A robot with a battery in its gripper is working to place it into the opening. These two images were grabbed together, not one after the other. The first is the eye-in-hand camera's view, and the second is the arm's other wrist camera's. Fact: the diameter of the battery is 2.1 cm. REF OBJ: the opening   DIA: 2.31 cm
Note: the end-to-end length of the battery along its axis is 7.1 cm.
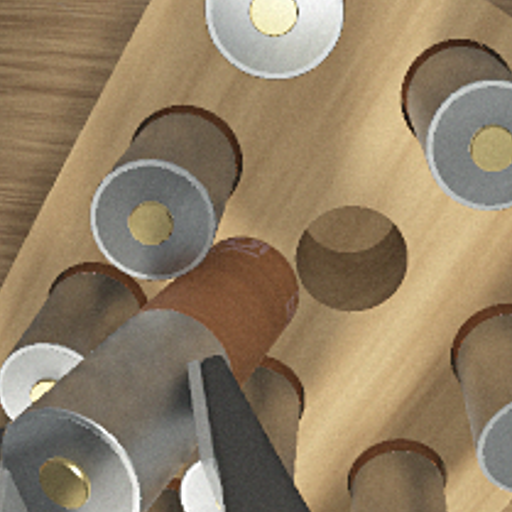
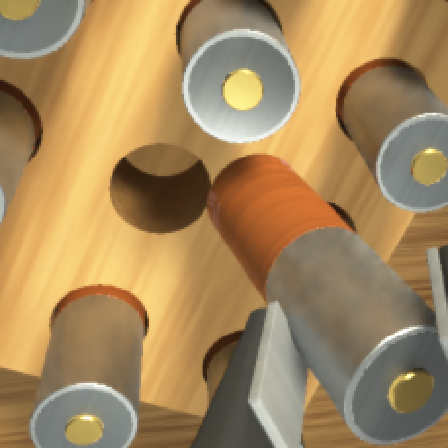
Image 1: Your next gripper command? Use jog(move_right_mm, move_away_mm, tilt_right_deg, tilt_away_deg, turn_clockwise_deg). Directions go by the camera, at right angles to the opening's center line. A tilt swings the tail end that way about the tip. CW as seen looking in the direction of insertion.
jog(20.2, -2.2, 14, 1, 0)

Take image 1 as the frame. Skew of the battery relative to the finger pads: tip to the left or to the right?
right
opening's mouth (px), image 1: (352,259)
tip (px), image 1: (247,288)
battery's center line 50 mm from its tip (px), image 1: (134,409)
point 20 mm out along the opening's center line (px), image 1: (354,300)
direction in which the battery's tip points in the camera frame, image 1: [0.45, -0.33, 0.83]
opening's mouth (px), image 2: (161,189)
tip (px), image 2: (253,197)
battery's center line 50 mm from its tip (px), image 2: (351,316)
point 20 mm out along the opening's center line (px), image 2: (159,229)
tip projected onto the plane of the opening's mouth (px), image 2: (248,172)
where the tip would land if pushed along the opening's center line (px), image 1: (252,262)
